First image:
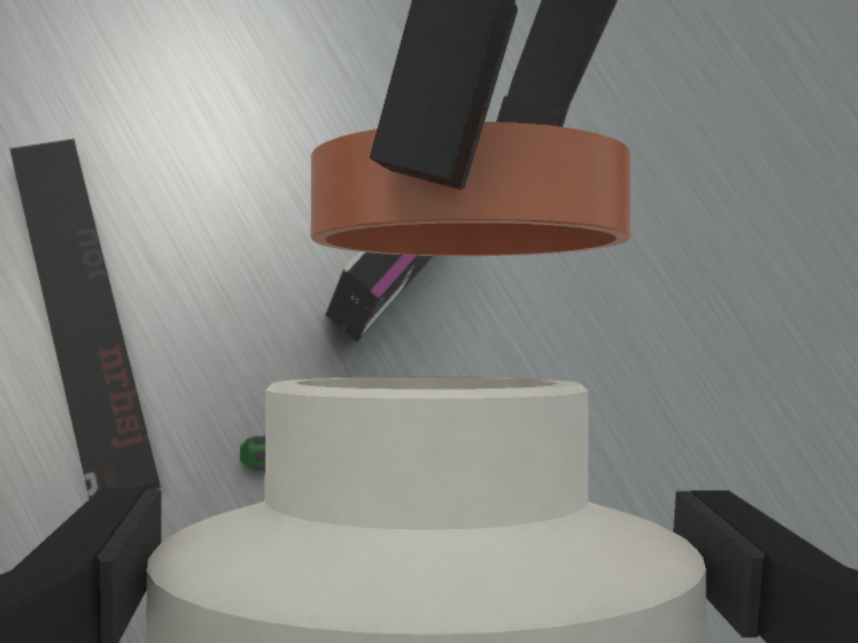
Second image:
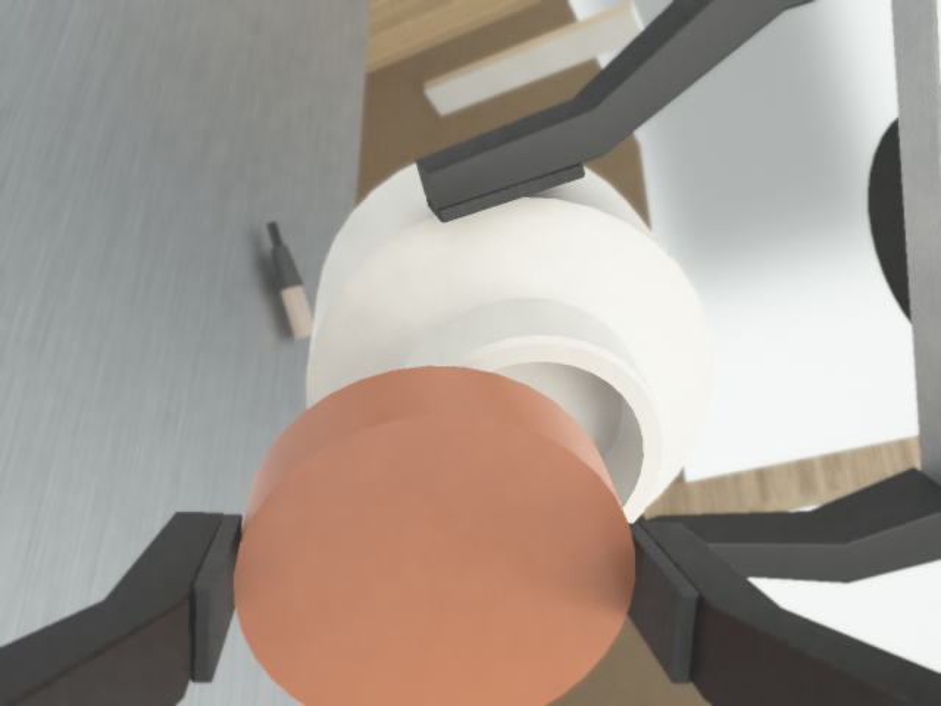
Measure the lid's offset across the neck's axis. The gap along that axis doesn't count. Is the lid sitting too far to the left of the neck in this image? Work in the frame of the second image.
Yes
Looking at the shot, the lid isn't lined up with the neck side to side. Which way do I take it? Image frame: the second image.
Right
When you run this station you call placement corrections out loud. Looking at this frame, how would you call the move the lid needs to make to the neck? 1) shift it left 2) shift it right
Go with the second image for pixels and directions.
2
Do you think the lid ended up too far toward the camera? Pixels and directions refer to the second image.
Yes
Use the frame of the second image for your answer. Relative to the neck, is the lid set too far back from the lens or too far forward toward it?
Too far forward toward the lens, 7.2 mm.
